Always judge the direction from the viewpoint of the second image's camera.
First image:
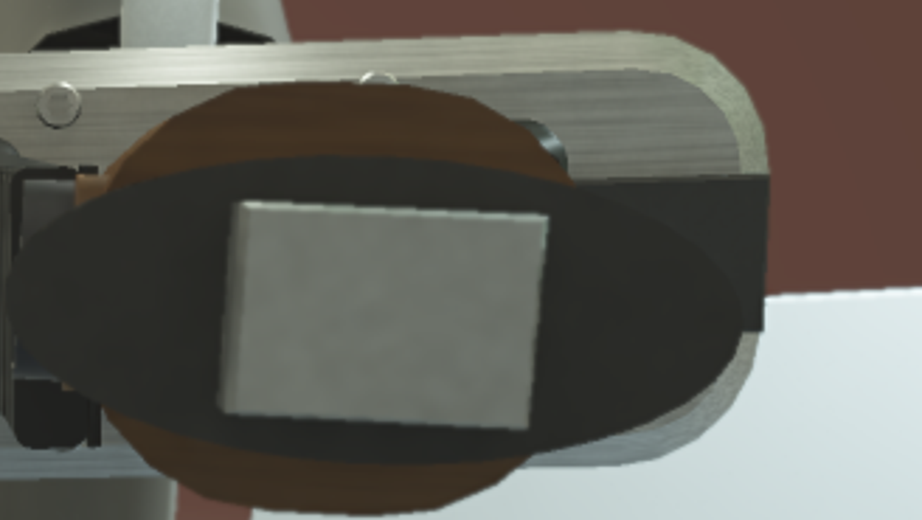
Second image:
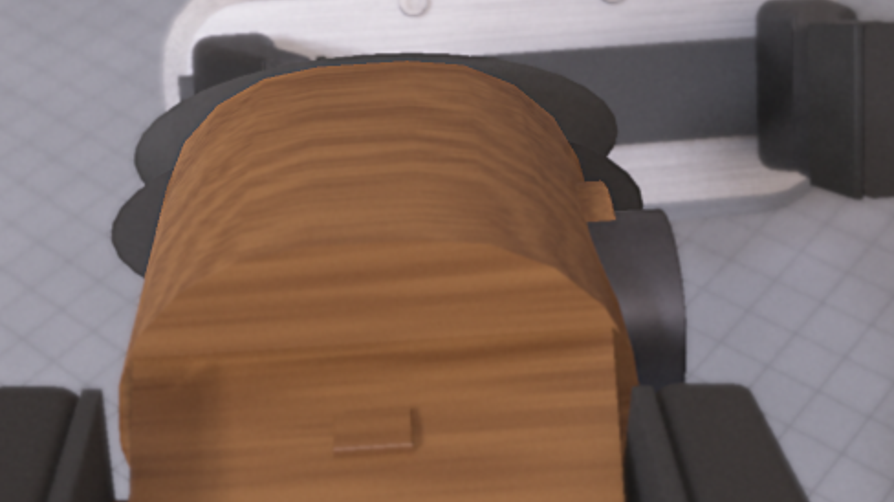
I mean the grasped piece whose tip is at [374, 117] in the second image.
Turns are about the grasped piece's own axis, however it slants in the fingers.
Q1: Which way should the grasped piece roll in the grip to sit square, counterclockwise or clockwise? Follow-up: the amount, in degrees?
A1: 4° clockwise
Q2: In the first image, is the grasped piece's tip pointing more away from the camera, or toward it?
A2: toward
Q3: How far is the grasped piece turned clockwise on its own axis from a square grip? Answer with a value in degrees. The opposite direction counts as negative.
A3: -4
